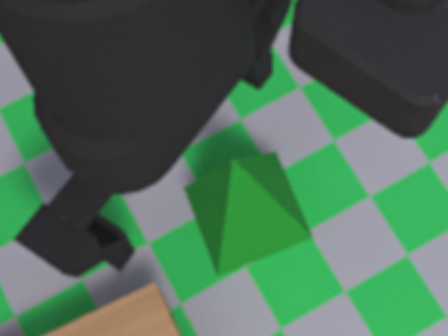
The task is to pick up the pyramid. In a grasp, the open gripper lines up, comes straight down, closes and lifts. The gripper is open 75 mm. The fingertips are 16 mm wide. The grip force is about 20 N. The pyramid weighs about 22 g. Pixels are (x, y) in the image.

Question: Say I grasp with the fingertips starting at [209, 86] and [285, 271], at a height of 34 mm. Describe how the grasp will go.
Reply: It's held firmly, and lifts cleanly.
